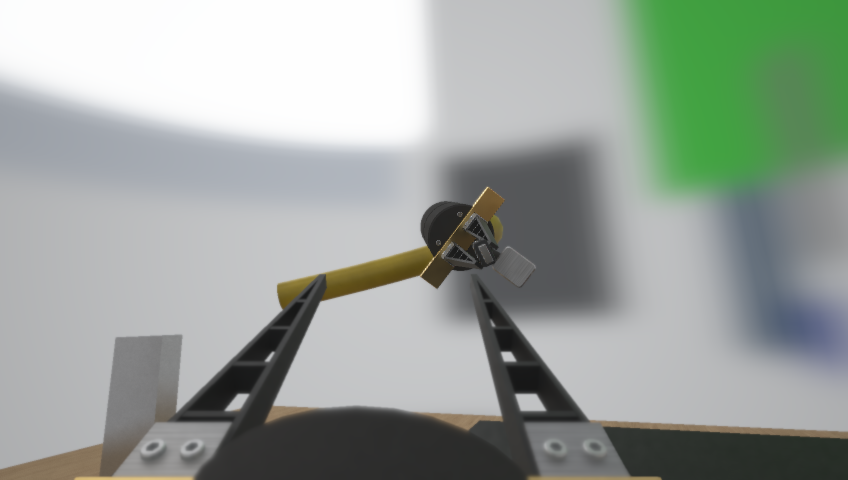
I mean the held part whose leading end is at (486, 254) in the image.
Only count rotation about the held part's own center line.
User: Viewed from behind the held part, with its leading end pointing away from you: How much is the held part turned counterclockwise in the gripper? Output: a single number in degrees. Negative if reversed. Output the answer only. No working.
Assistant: 28
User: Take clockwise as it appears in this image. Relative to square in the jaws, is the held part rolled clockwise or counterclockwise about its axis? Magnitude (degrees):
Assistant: 28 deg clockwise
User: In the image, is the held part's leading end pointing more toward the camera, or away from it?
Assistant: Toward
